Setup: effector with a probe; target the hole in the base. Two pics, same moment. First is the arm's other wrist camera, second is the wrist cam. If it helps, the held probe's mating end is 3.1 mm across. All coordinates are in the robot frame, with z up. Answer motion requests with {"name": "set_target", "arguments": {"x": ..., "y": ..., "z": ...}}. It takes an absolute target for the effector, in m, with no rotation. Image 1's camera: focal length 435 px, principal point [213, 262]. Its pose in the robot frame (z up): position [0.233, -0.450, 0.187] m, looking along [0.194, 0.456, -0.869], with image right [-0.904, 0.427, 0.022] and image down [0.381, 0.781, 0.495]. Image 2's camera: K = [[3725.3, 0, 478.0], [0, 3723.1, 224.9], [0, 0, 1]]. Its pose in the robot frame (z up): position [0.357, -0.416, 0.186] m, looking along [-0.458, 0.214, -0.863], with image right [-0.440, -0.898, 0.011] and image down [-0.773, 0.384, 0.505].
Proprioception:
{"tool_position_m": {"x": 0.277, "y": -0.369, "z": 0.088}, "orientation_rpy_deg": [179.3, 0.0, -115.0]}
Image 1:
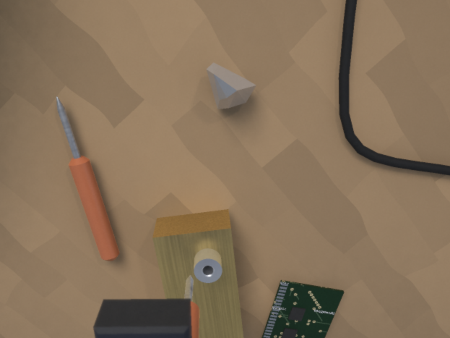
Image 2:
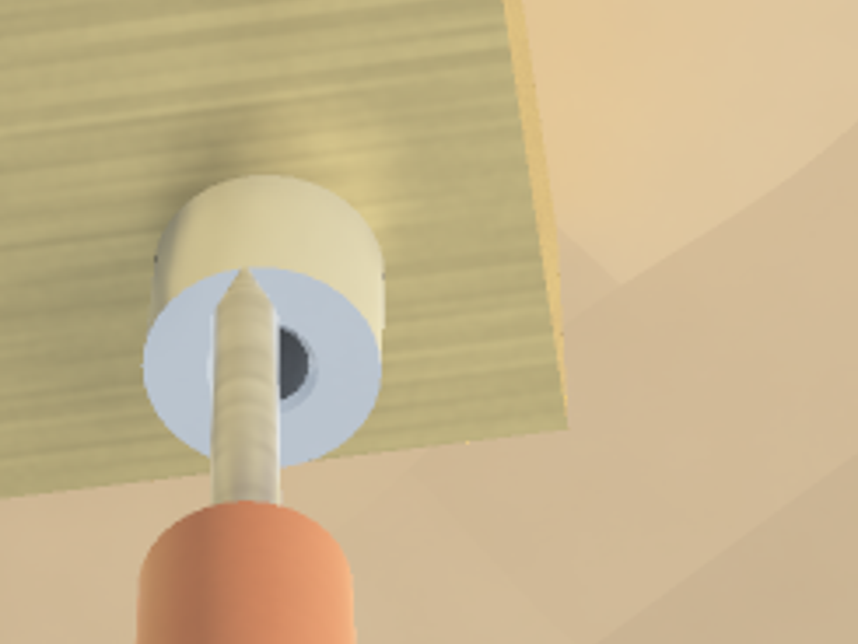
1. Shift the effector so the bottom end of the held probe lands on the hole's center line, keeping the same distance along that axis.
{"name": "set_target", "arguments": {"x": 0.270, "y": -0.366, "z": 0.088}}
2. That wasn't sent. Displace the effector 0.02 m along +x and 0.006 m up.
{"name": "set_target", "arguments": {"x": 0.297, "y": -0.369, "z": 0.094}}
